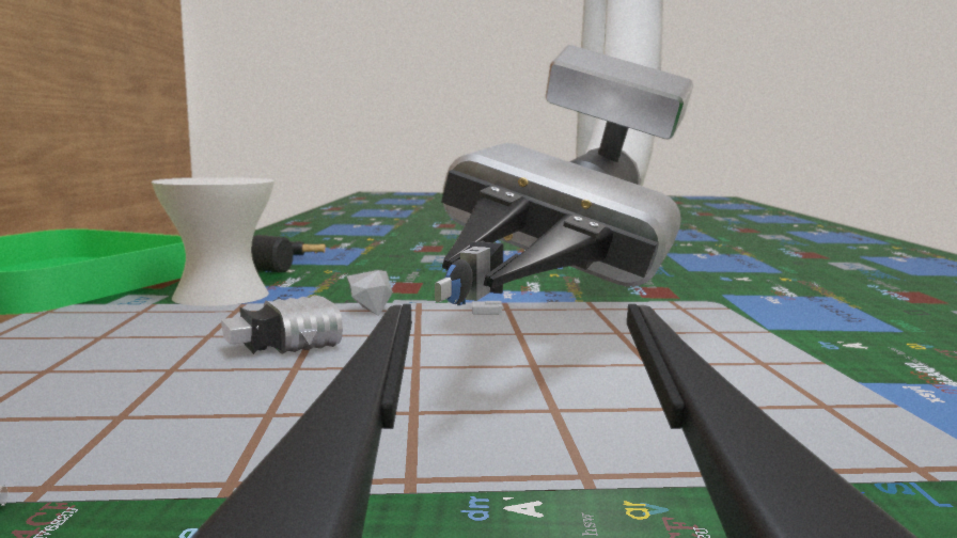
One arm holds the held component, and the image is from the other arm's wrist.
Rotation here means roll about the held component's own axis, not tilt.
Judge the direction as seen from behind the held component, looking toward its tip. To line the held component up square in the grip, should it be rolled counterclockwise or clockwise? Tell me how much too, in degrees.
16.6° counterclockwise
